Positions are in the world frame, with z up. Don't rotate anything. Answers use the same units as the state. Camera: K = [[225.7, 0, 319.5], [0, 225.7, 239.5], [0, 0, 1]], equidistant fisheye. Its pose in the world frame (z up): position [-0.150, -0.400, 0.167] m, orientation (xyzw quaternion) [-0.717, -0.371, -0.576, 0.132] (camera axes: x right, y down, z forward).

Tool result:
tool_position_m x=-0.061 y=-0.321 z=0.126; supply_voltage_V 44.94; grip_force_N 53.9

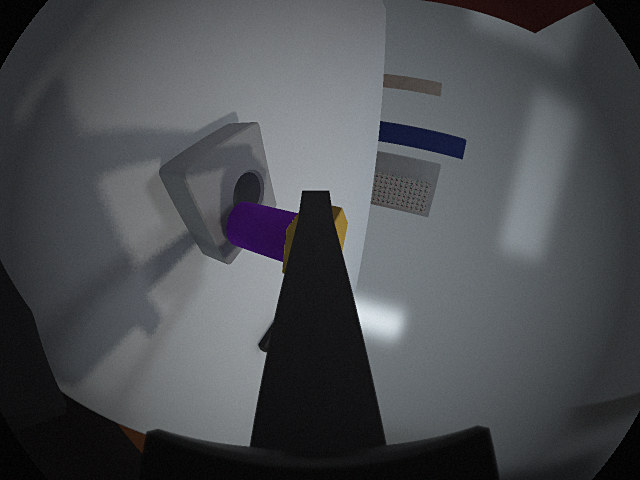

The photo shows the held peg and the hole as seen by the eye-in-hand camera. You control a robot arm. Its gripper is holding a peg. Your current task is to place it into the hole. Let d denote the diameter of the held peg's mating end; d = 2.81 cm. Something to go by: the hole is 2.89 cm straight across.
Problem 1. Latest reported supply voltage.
44.94 V
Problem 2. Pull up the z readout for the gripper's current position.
0.126 m
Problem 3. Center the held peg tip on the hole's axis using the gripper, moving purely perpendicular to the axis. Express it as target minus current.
x=-0.008 y=0.019 z=0.000
